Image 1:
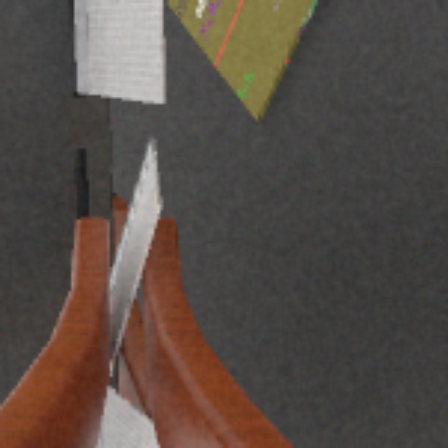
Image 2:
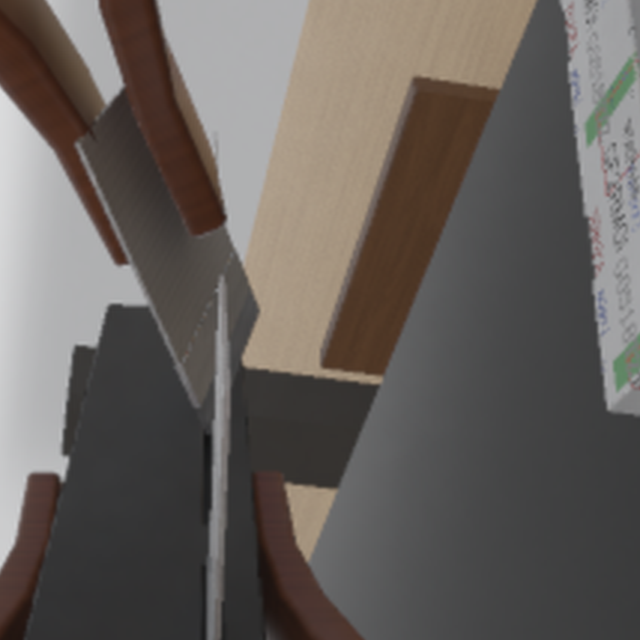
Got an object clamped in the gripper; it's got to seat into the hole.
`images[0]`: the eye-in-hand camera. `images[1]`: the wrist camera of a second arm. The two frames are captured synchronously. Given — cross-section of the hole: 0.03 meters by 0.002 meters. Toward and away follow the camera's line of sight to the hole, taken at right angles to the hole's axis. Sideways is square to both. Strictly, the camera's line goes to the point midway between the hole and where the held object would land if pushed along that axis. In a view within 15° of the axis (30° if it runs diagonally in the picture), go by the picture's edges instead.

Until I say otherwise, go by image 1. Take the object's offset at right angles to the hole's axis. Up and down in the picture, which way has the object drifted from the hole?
Up
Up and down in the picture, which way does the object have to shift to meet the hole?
Down
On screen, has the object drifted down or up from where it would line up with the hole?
Up
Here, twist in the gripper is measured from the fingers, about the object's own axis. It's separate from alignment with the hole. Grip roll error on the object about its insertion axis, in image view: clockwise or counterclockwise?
clockwise
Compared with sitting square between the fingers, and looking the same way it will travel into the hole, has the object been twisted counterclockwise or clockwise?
clockwise
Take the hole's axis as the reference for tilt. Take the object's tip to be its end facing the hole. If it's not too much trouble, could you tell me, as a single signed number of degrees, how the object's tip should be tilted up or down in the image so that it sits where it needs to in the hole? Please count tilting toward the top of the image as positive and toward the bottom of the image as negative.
-17°
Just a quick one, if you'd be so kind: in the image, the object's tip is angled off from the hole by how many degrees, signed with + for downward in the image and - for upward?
-17°
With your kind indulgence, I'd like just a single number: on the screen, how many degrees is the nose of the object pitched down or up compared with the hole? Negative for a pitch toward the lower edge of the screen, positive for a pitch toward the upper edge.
+17°
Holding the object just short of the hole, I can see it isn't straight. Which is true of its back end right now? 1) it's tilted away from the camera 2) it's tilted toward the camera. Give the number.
2
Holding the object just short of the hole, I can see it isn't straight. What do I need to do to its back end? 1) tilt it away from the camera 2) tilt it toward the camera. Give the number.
1
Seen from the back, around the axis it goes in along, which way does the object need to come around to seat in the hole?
Counterclockwise
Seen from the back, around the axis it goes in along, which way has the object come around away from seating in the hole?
Clockwise
